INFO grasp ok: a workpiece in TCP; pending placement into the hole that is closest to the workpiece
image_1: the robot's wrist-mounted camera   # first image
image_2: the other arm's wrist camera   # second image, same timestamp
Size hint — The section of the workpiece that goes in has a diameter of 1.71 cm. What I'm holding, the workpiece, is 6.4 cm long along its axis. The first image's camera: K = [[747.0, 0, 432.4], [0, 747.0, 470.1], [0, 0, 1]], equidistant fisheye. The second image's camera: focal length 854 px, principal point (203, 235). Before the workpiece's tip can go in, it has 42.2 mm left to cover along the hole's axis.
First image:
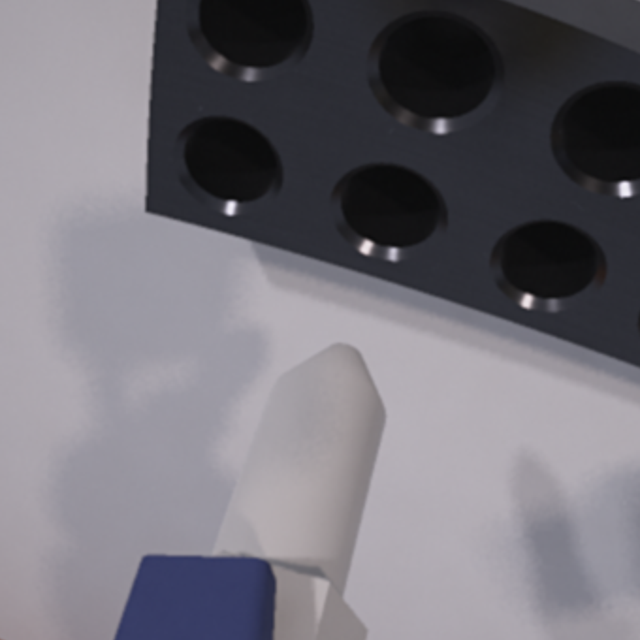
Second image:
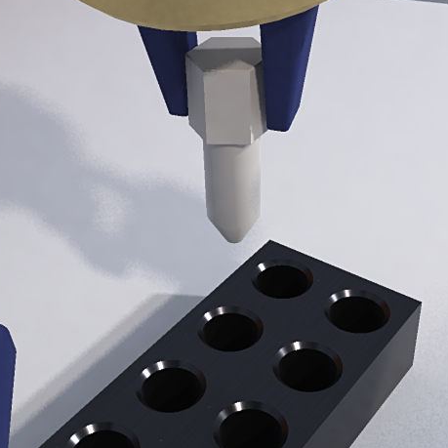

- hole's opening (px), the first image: (388, 213)
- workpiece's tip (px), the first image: (344, 356)
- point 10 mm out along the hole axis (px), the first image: (377, 243)
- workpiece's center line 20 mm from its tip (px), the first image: (311, 461)
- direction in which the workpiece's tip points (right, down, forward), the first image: [0.15, -0.81, 0.57]
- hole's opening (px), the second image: (230, 328)
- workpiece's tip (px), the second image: (234, 237)
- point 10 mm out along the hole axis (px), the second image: (229, 307)
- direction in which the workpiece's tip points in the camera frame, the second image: [0.04, 0.80, 0.60]
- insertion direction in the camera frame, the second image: [0.04, 0.80, 0.60]
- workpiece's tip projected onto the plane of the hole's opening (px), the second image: (236, 333)
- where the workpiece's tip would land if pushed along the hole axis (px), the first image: (396, 201)
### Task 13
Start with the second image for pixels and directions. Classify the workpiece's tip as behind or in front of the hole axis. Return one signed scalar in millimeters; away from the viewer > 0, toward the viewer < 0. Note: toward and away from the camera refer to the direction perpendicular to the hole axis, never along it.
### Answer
-2.7
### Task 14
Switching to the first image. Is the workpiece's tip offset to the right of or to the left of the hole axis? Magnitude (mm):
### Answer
right, 0.7 mm
